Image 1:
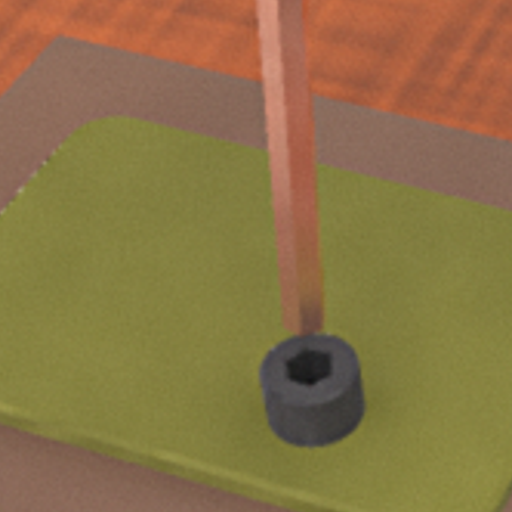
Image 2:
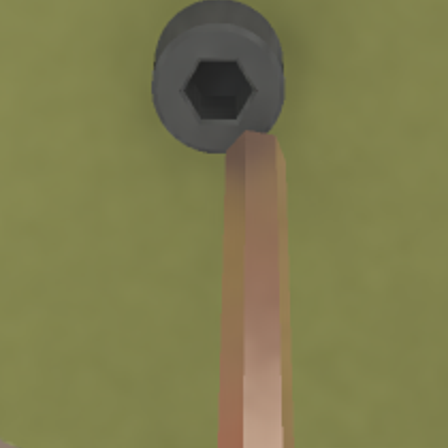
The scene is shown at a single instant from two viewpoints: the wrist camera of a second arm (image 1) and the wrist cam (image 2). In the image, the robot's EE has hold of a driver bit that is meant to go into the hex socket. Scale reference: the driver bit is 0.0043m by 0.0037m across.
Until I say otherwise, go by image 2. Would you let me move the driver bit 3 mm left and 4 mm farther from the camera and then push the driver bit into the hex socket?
No. That move goes the wrong way. Tilt the driver bit's back end 7° closer to the camera, pivoting on its tip. Roll it 11° counterclockwise, as seen from its back end. Shift the driver bit 3 mm left and 4 mm closer to the camera. Then slide it straight in.
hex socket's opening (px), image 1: [308, 365]
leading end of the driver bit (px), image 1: [304, 324]
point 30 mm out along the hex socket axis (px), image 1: [266, 114]
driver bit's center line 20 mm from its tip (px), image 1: [292, 149]
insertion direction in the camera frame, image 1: [0.01, 0.72, 0.70]
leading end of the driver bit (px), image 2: [255, 155]
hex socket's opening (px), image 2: [218, 91]
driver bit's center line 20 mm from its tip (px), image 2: [256, 307]
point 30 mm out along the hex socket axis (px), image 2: [215, 273]
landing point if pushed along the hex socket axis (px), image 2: [255, 153]
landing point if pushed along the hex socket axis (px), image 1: [305, 326]

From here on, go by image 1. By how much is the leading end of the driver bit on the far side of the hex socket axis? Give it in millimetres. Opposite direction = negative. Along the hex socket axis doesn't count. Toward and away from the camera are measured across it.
5

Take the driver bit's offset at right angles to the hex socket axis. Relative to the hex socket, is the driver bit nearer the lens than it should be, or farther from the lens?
Farther
